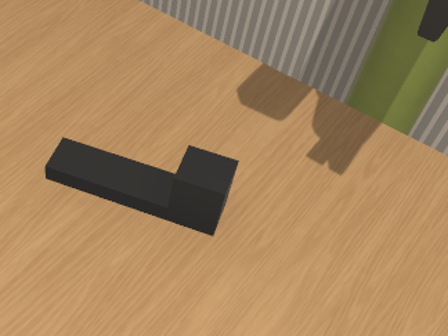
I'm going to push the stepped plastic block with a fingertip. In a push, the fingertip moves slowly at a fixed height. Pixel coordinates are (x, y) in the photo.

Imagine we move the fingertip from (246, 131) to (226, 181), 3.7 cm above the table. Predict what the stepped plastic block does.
It slides, and turns clockwise by about 10° (seen from above).
